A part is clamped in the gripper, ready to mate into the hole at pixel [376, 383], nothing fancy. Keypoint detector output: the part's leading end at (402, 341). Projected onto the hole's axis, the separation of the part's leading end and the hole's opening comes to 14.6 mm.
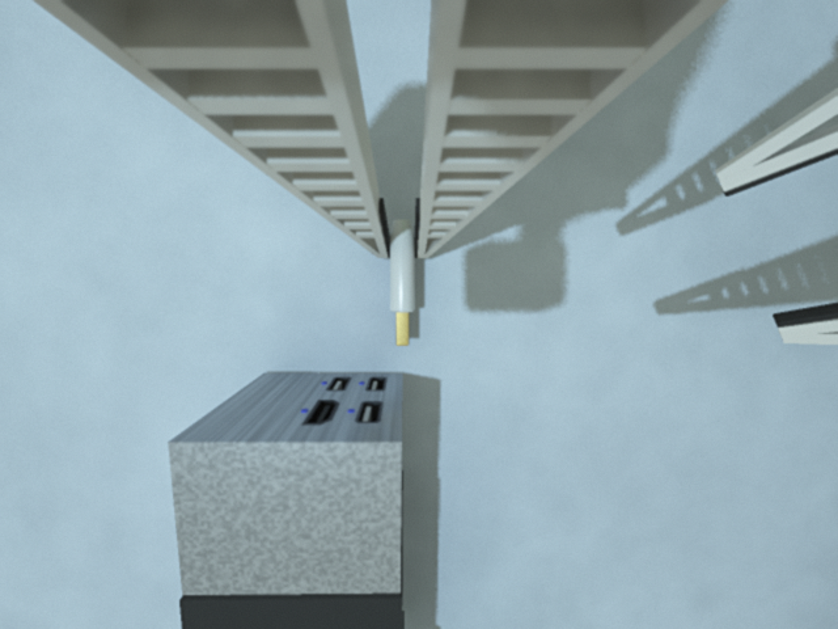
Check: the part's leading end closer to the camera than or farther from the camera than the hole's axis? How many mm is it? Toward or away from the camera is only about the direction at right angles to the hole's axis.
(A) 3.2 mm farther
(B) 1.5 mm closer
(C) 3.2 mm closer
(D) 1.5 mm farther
A
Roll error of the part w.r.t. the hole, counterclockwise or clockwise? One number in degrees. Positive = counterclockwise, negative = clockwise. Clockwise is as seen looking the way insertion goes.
-1
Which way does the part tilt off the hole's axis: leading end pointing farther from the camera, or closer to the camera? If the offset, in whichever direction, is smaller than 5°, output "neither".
neither
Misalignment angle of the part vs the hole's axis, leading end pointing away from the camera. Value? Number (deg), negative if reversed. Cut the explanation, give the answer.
0
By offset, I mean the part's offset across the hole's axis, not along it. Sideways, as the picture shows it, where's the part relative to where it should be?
Too far right
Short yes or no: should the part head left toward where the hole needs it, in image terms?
Yes
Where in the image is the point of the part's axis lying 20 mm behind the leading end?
(402, 287)
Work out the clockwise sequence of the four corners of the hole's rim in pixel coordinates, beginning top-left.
(371, 377), (385, 377), (382, 390), (367, 390)
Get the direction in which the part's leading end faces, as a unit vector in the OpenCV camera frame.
[0.00, 0.99, 0.13]
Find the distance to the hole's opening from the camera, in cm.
11.7 cm
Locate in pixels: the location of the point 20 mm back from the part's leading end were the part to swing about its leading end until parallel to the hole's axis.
(403, 287)
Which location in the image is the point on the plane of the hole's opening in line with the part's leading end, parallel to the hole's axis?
(402, 380)
